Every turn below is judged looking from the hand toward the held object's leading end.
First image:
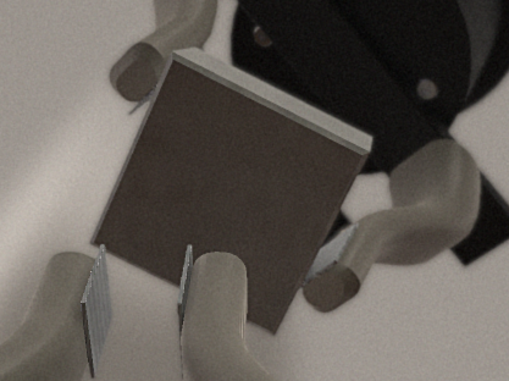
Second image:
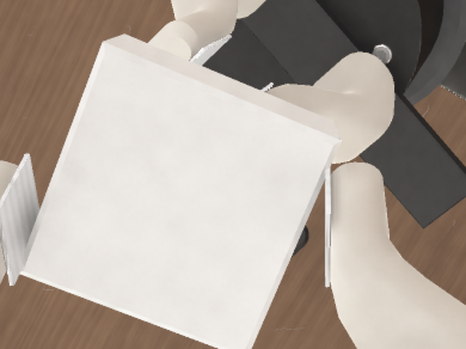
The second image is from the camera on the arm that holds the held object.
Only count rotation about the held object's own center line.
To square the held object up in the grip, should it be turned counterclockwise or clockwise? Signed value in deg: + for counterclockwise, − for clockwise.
23

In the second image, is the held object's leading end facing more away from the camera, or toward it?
away
